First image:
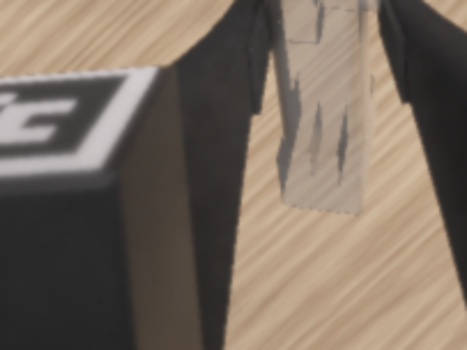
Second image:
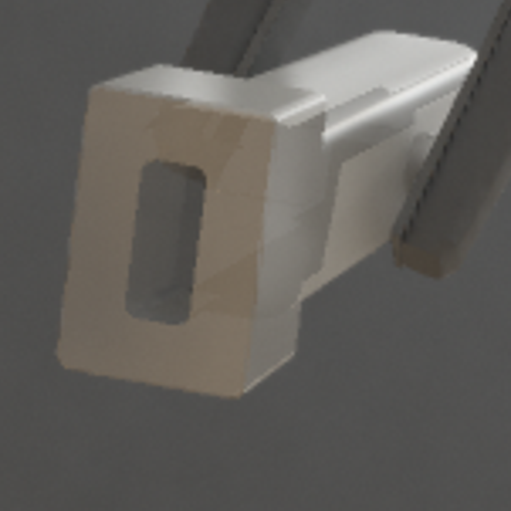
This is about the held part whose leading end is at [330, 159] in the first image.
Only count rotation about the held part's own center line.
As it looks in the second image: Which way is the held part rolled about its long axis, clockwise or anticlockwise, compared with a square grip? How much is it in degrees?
13° anticlockwise
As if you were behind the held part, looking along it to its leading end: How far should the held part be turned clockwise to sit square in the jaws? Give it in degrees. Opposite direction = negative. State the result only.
-13
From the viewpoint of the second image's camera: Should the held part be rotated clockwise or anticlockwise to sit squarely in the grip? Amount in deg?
13° clockwise
